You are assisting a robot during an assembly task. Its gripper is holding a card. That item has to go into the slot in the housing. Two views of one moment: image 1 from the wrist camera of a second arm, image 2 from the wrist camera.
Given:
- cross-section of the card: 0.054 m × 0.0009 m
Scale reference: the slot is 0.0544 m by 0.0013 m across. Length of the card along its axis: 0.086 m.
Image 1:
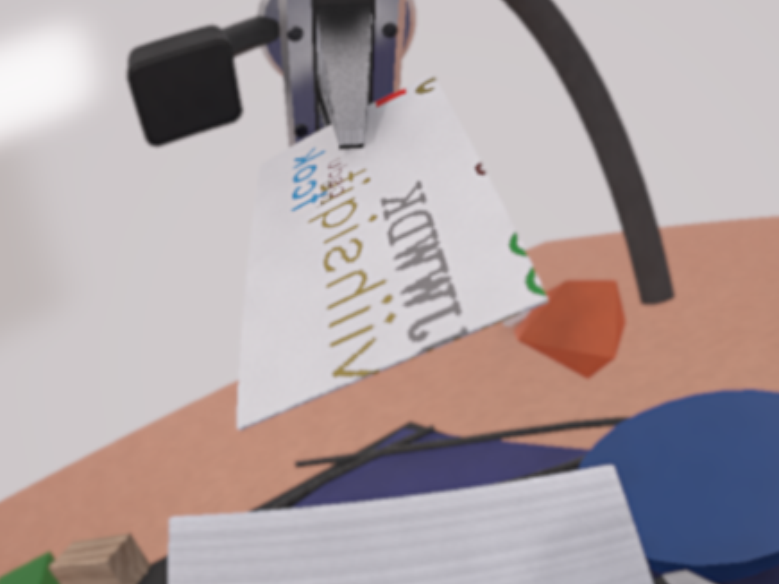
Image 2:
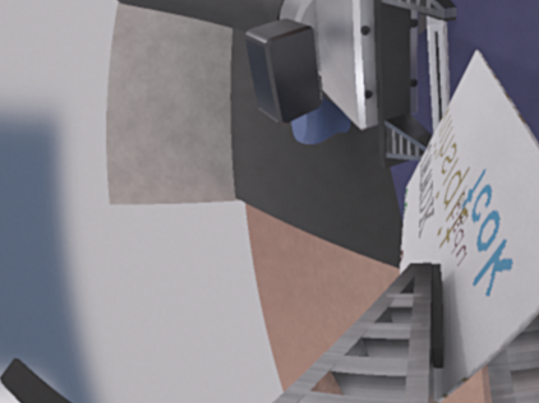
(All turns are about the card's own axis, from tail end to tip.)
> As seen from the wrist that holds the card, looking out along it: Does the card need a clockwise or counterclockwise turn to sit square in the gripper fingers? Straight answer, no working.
counterclockwise
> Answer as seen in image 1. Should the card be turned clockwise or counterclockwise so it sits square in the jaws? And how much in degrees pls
27.9° clockwise
